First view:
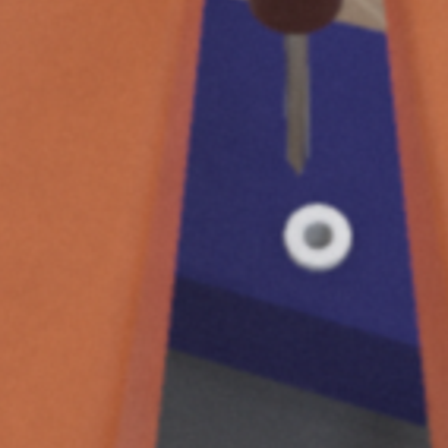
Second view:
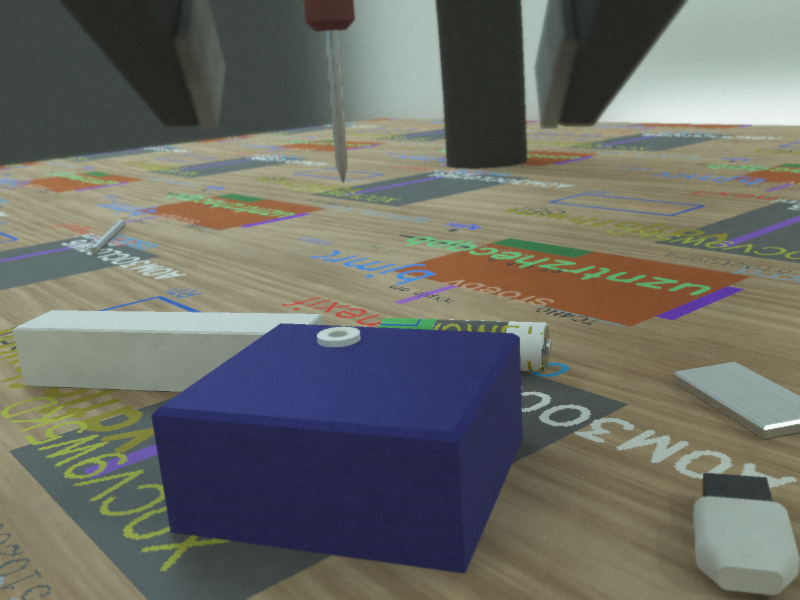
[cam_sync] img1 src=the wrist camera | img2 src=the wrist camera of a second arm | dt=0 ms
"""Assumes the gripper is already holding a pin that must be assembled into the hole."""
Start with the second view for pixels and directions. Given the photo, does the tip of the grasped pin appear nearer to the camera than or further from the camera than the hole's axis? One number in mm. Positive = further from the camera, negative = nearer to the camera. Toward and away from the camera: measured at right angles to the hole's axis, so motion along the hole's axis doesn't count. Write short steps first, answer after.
The second view: lower end at (343, 182), hole at (338, 333)
The first view: lower end at (298, 173), hole at (317, 234)
Let g be the gap along the axis, d the offset away from the second view's camera, and s the offset to the right in the second view
s ≈ 4.3 mm
In the second view it looks 35.4 mm out along the axis: 0.95 g + 0.31 d = 35.4
In the first view it looks 7.6 mm out along the axis: 0.5 g - 0.86 d - 0.13 s = 7.6
Solving: g = 33.9 mm, d = 10.2 mm
Final answer: +10.2
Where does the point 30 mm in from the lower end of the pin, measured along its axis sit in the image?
(332, 50)
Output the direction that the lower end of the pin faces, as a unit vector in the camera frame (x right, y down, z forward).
[0.06, 0.96, 0.29]
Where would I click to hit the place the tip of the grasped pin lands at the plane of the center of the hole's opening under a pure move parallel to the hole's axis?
(355, 319)
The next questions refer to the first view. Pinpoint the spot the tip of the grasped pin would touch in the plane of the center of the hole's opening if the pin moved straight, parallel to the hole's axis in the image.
(298, 299)
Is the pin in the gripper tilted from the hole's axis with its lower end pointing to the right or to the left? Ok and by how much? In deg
0°
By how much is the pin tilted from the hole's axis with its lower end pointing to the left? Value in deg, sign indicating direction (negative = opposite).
0
